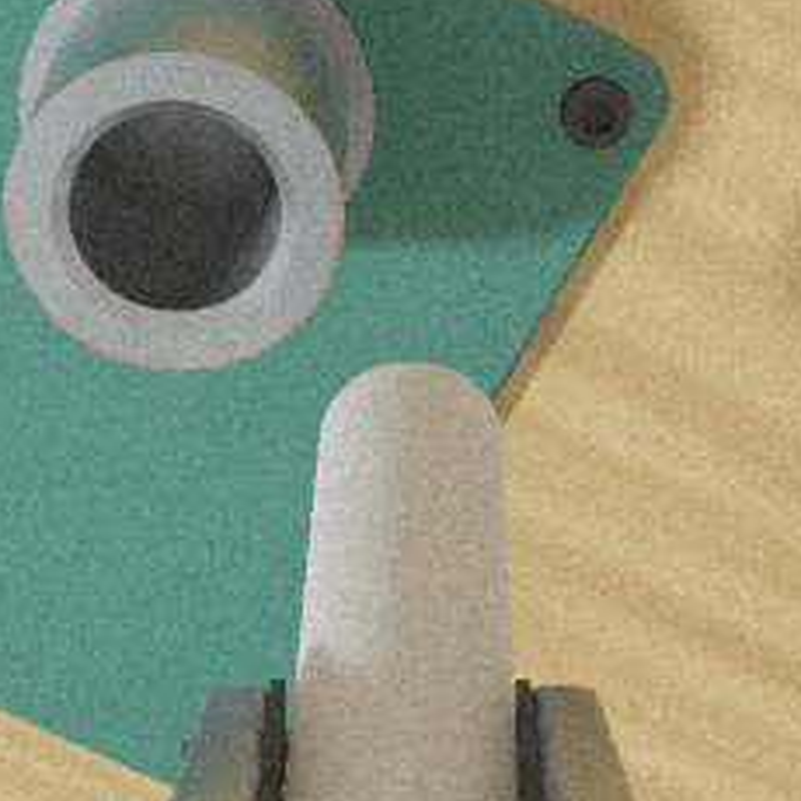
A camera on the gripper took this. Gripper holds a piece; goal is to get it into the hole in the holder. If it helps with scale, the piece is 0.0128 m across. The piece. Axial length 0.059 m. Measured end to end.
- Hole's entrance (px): (173, 218)
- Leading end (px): (411, 444)
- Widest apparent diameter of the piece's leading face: 183 px
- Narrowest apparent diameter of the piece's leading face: 163 px
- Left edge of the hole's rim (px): (65, 209)
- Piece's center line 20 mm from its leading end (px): (407, 588)
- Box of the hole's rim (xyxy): [65, 115, 281, 317]
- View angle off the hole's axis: 21°
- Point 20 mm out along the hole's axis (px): (149, 329)
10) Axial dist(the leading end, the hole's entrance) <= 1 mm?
No
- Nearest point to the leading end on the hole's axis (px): (165, 256)
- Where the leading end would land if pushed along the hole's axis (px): (410, 401)
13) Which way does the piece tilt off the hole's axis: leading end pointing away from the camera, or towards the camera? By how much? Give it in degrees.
1° towards
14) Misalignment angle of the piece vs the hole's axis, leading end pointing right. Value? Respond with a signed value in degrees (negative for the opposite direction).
1
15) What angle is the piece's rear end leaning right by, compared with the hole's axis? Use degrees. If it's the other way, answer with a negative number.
-1
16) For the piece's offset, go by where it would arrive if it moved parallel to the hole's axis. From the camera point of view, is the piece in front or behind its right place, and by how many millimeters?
Behind, 12.5 mm
